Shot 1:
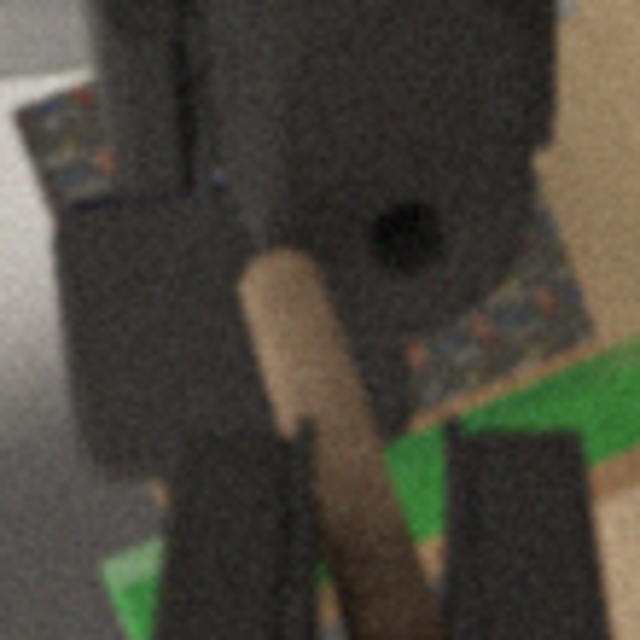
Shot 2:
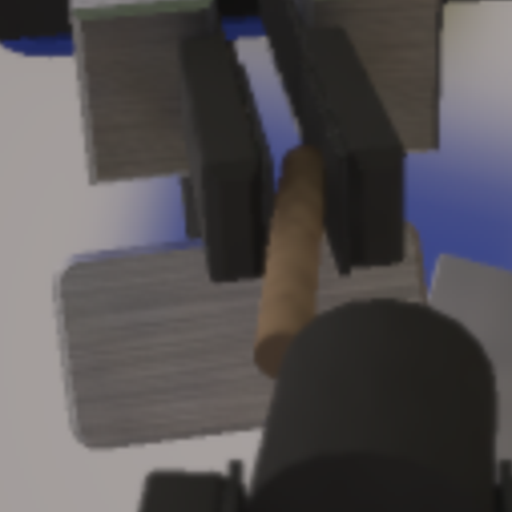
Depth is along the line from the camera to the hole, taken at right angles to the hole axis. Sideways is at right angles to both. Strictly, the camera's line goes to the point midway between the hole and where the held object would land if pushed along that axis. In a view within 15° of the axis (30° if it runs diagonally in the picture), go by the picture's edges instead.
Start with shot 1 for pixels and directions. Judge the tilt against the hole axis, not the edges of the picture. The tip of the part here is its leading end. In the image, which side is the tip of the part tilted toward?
Right
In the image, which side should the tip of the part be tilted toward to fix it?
Left
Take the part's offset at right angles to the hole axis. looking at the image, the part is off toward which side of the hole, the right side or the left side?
the left side
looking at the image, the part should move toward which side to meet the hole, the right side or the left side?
the right side
